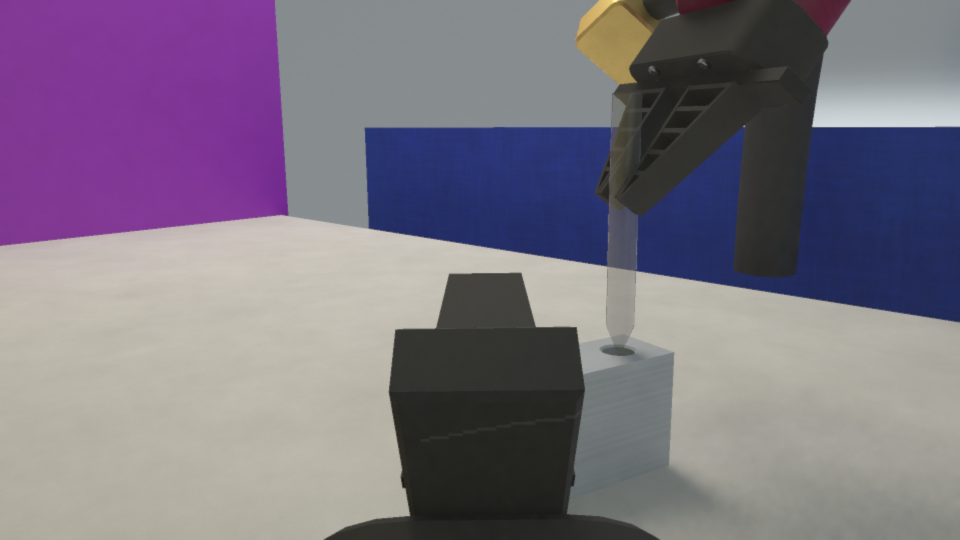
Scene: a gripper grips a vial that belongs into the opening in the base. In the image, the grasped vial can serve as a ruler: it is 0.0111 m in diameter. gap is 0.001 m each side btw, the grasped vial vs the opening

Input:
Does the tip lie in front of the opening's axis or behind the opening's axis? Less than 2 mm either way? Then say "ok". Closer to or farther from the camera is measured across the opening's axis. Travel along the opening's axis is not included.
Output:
ok
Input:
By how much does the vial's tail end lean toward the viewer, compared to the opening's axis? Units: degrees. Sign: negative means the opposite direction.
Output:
0
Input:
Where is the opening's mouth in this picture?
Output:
(618, 349)
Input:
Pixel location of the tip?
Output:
(619, 349)
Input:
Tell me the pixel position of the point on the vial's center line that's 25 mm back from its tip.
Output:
(621, 288)
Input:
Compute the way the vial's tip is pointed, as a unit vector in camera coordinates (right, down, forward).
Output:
[0.01, 0.98, 0.20]
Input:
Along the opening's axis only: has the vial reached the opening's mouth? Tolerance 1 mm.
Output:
yes
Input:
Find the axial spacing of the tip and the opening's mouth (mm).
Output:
0
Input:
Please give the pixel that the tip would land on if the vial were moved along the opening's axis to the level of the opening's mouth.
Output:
(619, 349)
